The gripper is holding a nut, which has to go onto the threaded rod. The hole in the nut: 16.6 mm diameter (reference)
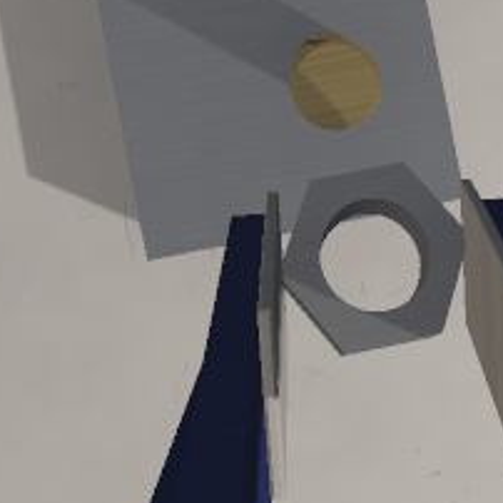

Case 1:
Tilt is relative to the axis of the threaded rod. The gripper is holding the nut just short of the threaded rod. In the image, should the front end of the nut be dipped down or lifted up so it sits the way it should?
up
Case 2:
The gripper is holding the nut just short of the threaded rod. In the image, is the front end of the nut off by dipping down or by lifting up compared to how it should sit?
down
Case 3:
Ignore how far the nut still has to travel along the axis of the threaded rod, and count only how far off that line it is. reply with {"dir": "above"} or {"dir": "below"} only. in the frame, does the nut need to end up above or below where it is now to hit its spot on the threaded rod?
{"dir": "above"}
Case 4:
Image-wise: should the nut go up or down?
Up
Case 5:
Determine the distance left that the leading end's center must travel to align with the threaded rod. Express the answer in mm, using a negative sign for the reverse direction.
5
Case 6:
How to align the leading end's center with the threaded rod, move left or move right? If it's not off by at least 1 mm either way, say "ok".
Left
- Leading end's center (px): [369, 265]
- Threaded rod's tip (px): [336, 85]
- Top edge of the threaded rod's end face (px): [336, 43]
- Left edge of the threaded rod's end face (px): [293, 85]
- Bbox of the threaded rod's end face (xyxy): [294, 43, 377, 127]
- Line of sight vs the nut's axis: 8 deg
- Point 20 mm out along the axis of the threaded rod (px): [340, 95]
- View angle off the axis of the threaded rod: 5 deg
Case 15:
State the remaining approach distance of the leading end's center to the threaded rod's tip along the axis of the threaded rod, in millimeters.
Unclear from nearly end-on: probably 0 to 12 mm. A side view would help.
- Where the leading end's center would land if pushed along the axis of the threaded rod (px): [366, 252]
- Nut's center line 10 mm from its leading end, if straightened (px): [373, 281]
